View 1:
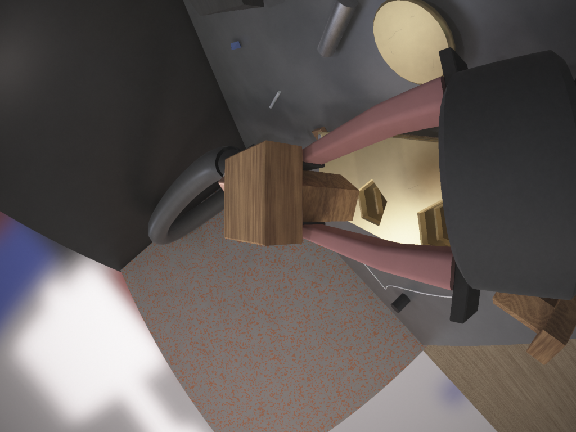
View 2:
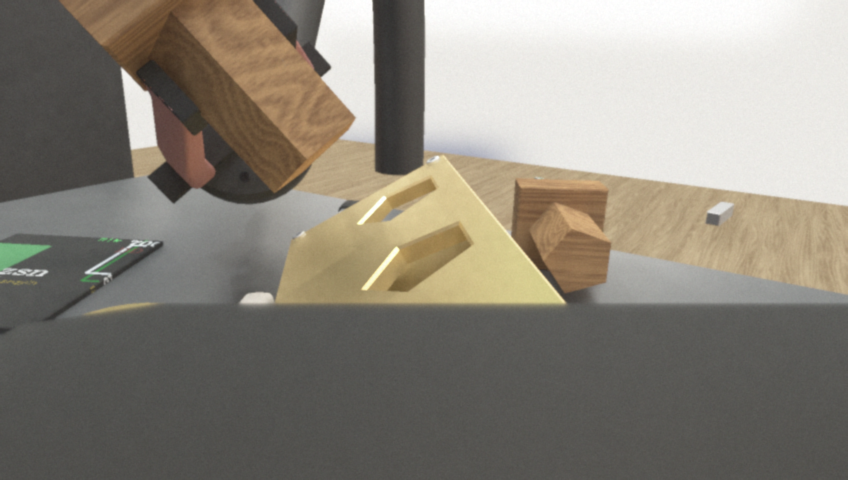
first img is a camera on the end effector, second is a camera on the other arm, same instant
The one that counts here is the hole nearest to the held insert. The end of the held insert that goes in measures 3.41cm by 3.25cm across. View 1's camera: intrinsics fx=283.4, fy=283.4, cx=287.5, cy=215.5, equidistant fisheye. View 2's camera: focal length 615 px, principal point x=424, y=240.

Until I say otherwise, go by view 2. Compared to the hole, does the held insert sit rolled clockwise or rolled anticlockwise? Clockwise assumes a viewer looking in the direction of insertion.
Anticlockwise

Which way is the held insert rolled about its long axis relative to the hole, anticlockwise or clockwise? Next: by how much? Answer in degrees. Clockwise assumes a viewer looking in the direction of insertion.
Anticlockwise, 15°
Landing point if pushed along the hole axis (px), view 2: x=382, y=259
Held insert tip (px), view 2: x=317, y=154
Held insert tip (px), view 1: x=341, y=200
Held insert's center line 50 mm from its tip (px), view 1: x=281, y=197
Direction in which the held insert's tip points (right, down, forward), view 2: [0.66, 0.73, 0.16]

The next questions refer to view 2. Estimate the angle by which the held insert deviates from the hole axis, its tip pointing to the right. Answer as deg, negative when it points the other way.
+12

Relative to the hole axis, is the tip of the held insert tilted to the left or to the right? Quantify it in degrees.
Right, 12°
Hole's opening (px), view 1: x=370, y=203
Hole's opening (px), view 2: x=419, y=257

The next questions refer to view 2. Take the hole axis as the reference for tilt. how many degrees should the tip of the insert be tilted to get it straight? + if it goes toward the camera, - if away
-11°

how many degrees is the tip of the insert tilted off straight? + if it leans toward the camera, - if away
+11°
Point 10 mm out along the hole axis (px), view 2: x=403, y=230
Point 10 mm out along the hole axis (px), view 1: x=361, y=204

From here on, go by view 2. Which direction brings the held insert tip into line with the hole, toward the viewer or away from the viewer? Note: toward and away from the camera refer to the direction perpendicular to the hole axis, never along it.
Toward

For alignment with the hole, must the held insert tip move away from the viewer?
No
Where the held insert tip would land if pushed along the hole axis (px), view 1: x=383, y=192
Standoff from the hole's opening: 40 mm

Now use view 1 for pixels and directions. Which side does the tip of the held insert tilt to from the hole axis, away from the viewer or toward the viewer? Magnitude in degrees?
Away, 13°
